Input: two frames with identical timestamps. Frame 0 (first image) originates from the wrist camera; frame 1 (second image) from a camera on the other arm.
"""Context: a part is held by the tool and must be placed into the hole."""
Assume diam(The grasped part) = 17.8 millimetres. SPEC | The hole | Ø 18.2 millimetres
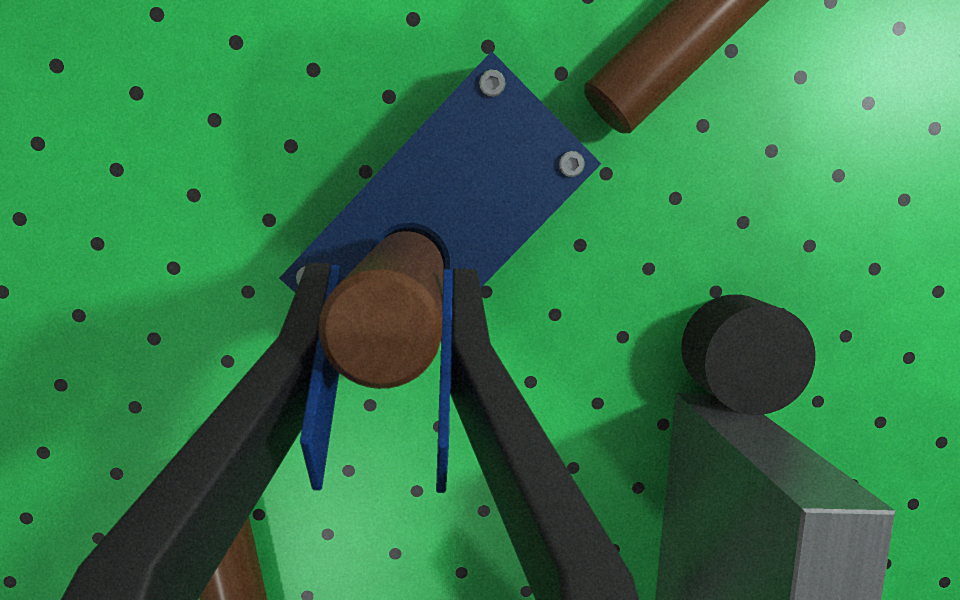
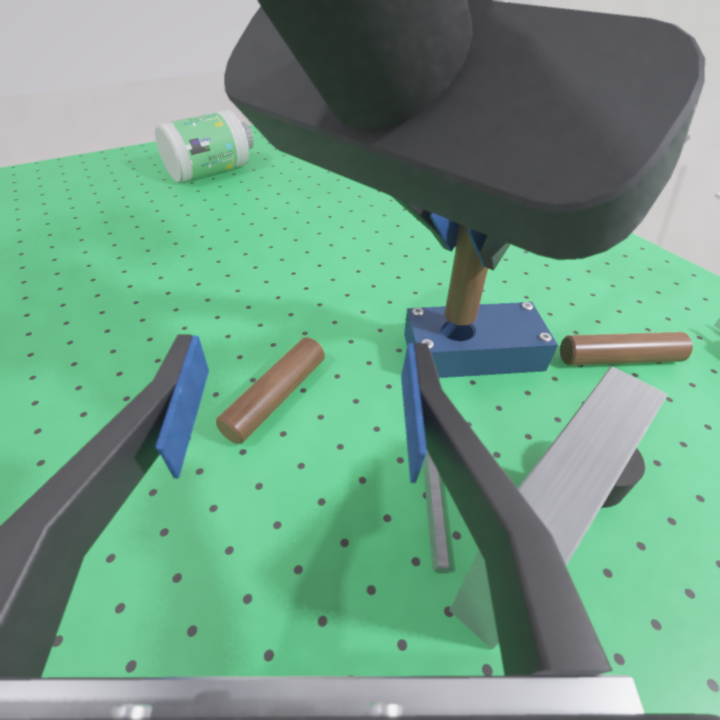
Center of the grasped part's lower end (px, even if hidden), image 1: (406, 267)
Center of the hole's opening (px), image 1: (409, 263)
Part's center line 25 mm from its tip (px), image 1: (400, 283)
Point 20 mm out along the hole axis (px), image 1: (405, 273)
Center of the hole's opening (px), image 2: (457, 329)
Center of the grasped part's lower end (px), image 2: (460, 316)
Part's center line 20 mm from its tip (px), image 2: (466, 286)
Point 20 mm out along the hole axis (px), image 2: (463, 300)
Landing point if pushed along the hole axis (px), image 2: (457, 328)
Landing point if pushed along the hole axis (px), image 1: (408, 263)

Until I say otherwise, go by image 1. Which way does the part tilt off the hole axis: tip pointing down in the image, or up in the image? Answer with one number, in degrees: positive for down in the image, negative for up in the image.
-1

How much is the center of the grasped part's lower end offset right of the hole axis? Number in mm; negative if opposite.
-0.2

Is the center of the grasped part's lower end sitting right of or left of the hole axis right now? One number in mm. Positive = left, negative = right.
0.2

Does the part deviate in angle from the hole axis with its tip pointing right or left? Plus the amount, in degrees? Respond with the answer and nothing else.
0°

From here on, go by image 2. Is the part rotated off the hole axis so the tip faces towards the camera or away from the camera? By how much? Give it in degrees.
0°
